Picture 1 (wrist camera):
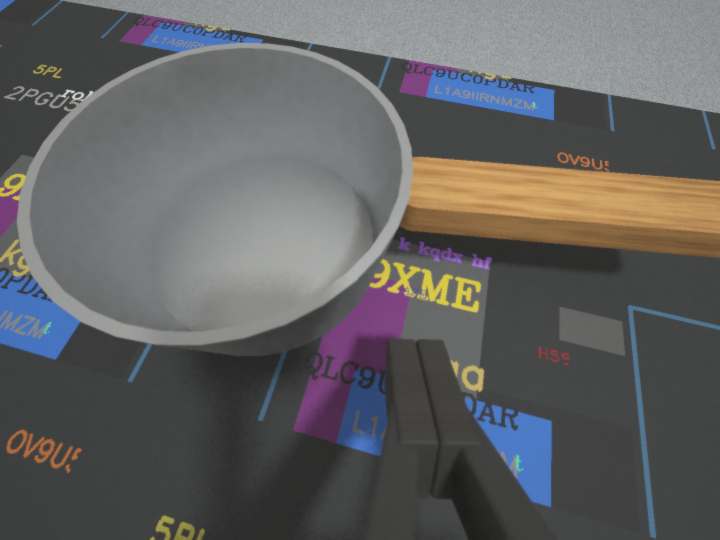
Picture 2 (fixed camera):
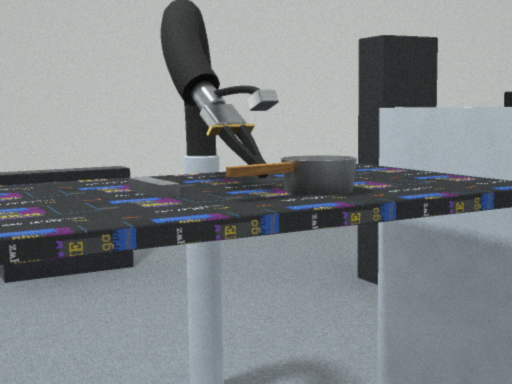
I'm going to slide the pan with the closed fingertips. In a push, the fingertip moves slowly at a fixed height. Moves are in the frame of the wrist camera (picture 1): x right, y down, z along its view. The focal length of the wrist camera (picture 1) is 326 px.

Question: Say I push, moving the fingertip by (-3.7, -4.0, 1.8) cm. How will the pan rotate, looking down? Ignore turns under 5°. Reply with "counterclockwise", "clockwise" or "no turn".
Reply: no turn

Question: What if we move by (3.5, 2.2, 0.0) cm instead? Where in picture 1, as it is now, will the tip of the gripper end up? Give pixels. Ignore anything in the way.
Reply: (520, 431)

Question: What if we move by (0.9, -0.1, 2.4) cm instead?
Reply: (424, 344)

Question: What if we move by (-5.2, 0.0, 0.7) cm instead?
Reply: (258, 357)

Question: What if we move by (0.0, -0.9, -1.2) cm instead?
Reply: (419, 342)

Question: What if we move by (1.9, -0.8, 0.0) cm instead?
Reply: (469, 338)
